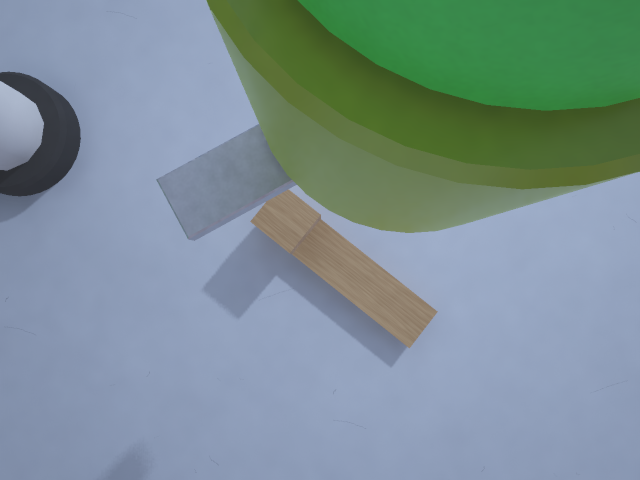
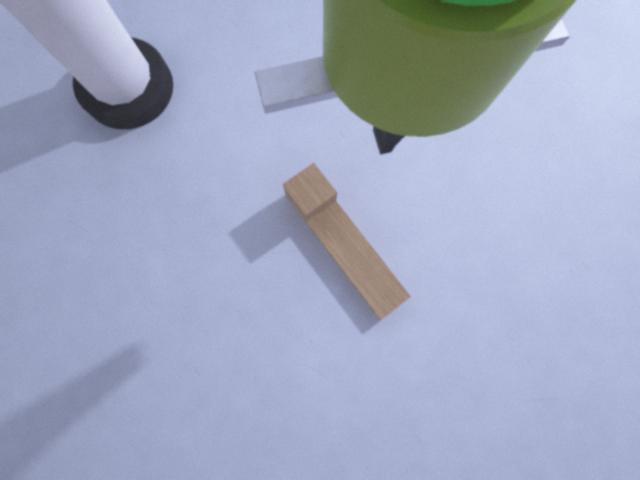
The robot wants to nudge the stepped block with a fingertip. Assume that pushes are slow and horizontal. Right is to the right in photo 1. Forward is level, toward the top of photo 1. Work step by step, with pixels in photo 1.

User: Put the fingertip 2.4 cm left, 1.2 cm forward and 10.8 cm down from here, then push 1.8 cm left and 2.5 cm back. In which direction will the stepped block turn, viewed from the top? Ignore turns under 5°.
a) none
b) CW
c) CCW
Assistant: Center of mass: (326, 252)
Path: (317, 187) to (293, 220)
Looking along the push, its line passes 3.4 cm right of the center of mass.
Pushing on the right turns it counterclockwise.
Answer: c
